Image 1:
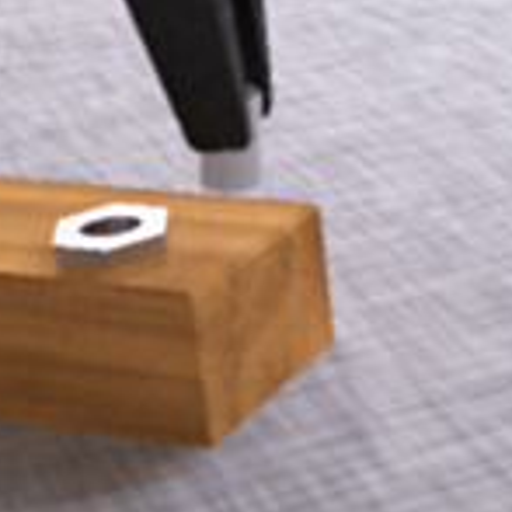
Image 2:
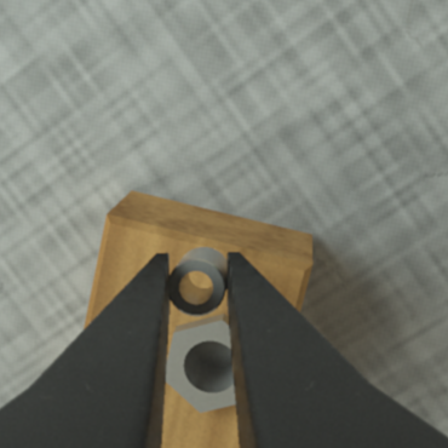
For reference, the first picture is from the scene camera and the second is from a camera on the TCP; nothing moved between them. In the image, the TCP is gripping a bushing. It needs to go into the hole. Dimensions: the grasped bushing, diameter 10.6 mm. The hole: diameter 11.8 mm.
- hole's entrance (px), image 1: (110, 226)
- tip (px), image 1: (230, 181)
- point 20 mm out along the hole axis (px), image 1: (95, 119)
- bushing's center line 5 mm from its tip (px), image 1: (230, 154)
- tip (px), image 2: (203, 273)
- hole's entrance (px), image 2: (211, 367)
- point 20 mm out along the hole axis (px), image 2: (199, 407)
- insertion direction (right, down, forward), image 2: [0.13, -0.21, 0.97]
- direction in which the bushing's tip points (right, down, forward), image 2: [0.10, -0.09, 0.99]
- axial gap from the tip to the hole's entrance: 8.2 mm
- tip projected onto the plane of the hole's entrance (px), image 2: (208, 262)
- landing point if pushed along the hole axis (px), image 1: (235, 224)
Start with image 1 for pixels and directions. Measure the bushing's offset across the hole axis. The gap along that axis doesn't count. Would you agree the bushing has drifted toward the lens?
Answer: Yes
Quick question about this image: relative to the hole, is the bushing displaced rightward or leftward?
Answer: It's displaced rightward.
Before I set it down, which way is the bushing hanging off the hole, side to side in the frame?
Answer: Right
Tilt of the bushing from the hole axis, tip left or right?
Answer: left
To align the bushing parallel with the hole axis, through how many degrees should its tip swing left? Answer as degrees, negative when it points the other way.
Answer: -6
